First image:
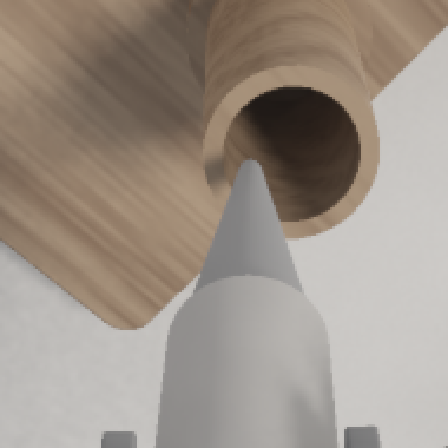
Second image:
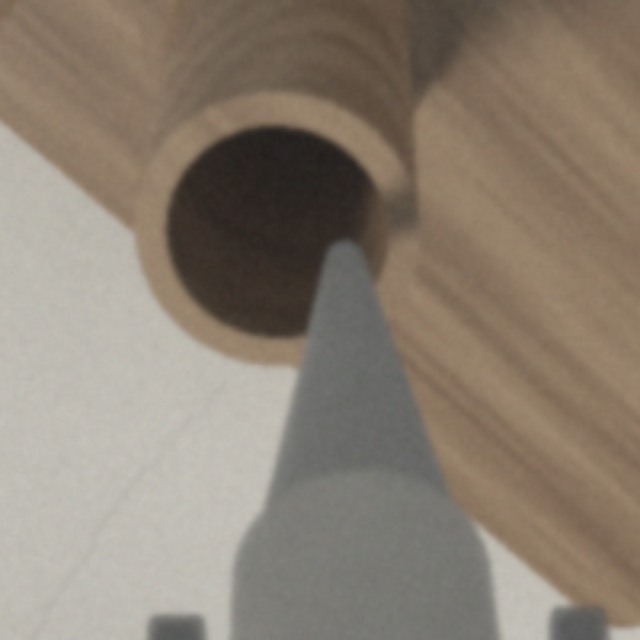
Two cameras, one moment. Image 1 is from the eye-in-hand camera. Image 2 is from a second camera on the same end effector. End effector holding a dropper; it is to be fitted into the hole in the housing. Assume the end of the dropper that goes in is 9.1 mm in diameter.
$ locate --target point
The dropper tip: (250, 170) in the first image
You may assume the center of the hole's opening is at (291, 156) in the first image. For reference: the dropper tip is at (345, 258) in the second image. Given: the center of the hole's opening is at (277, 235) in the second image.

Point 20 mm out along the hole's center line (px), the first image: (302, 263)
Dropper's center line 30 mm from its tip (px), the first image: (248, 348)
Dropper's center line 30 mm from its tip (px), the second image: (361, 581)
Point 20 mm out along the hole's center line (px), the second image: (266, 421)
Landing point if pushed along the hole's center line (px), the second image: (345, 234)
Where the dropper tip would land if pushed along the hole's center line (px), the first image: (249, 156)

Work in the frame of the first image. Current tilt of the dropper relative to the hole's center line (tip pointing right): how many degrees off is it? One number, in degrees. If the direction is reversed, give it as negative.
1

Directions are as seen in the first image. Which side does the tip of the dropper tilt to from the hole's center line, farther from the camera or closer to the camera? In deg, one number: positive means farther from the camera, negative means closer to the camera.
1

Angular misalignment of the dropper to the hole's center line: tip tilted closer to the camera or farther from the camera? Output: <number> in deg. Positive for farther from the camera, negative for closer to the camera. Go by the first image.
1

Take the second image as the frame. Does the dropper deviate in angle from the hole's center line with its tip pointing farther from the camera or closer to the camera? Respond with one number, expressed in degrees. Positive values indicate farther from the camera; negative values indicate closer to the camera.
-1

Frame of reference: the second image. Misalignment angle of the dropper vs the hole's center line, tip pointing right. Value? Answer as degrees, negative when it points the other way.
-1
